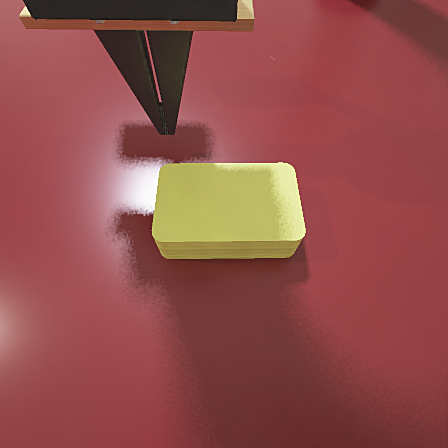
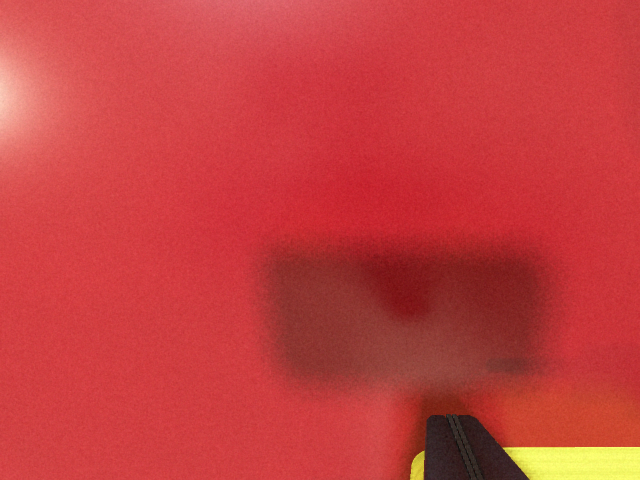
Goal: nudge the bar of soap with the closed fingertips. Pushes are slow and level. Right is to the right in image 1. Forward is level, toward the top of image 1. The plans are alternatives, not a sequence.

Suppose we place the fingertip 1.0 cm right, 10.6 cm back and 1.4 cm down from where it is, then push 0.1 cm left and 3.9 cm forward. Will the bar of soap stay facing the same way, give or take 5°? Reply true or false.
false

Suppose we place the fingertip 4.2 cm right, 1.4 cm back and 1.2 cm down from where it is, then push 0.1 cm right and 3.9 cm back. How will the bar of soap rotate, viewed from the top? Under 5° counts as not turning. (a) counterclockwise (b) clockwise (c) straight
c

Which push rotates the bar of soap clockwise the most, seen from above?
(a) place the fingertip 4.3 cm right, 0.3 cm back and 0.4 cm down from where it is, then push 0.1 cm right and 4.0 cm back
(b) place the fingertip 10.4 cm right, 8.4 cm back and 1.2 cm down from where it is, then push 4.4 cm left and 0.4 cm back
(b)
